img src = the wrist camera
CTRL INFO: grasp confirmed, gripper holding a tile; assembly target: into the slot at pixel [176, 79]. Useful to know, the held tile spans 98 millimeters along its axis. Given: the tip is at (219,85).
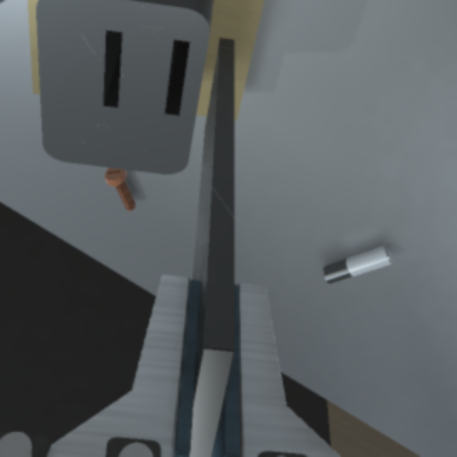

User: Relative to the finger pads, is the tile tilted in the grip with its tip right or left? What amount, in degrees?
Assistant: 0 deg
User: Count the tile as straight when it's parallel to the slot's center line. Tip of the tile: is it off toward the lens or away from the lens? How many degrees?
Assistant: Away from the lens, 15°
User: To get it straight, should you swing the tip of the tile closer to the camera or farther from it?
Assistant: closer
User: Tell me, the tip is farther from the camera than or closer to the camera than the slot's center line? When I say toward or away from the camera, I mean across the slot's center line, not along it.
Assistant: closer
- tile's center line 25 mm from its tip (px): (216,133)
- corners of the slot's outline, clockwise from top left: (173,39), (190,41), (179,116), (164,114)
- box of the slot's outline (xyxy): [164, 39, 190, 116]
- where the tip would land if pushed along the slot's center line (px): (220,73)
